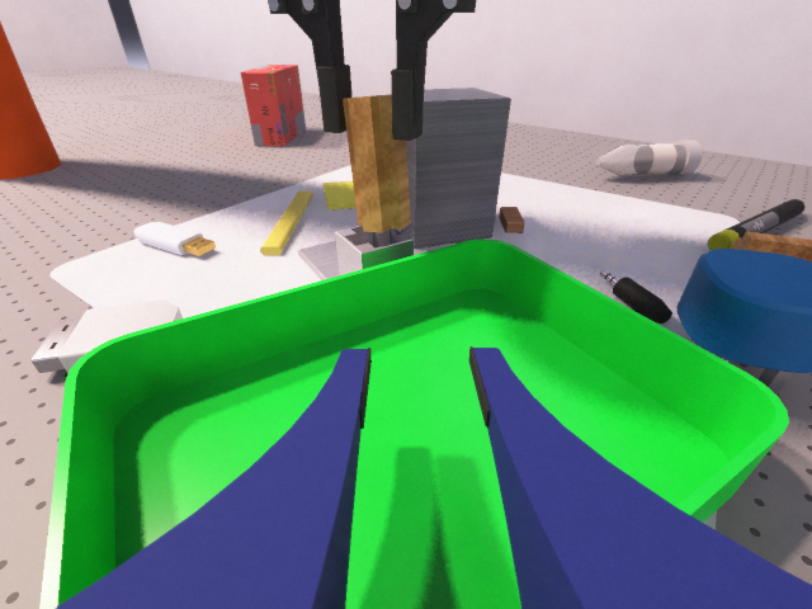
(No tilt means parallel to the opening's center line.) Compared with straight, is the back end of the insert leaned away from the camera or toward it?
Away from the camera
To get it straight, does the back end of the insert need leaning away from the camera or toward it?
Toward the camera
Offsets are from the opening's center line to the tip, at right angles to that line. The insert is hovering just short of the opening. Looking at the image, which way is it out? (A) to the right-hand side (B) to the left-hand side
A
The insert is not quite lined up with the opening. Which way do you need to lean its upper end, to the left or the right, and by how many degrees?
To the right, 4°
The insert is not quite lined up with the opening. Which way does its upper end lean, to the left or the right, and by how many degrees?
To the left, 4°
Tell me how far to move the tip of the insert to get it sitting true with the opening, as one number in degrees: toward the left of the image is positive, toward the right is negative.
4°
